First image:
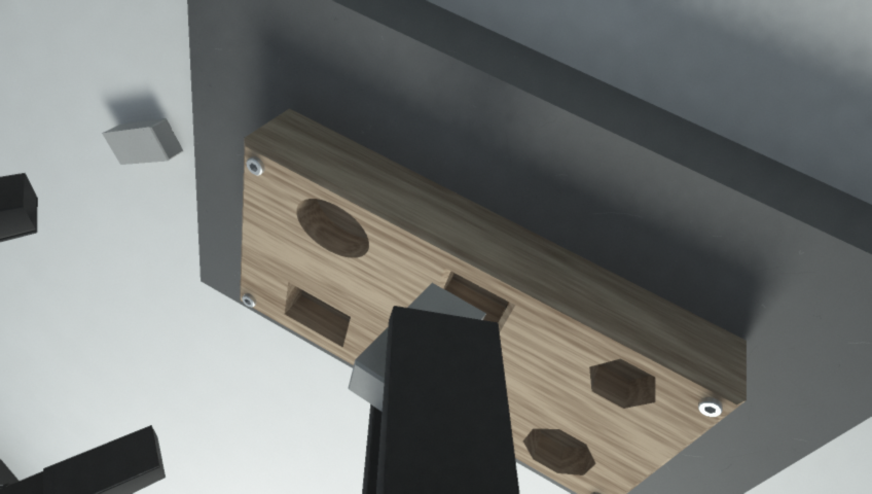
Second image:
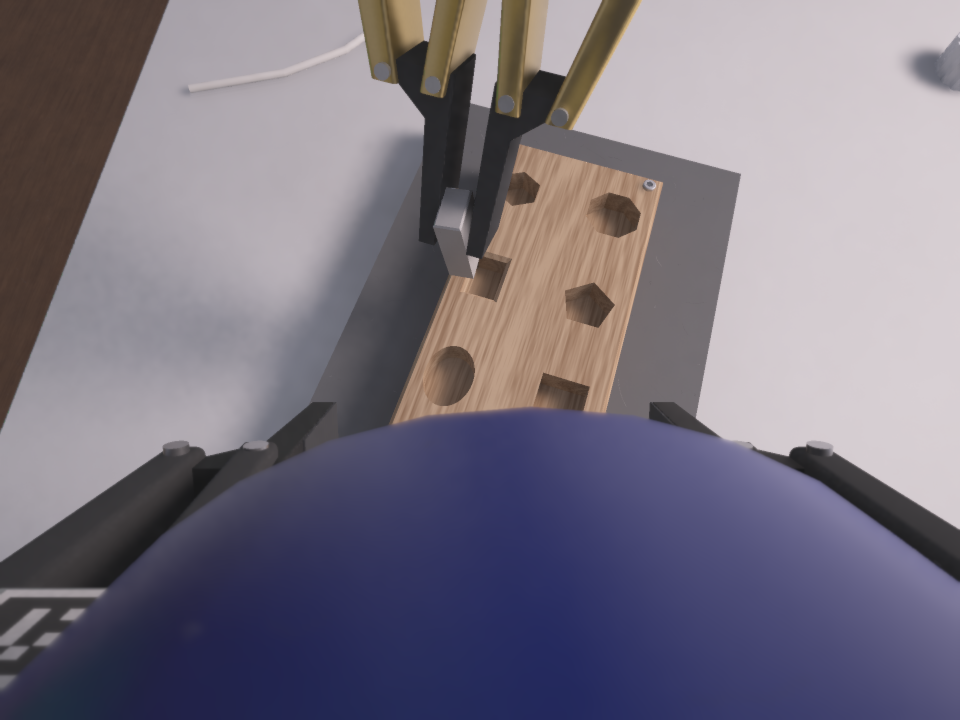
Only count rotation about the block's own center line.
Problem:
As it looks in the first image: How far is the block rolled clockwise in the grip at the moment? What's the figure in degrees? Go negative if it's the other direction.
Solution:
-4.3

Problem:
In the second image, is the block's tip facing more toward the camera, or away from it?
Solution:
Away

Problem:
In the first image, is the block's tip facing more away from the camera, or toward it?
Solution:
Away
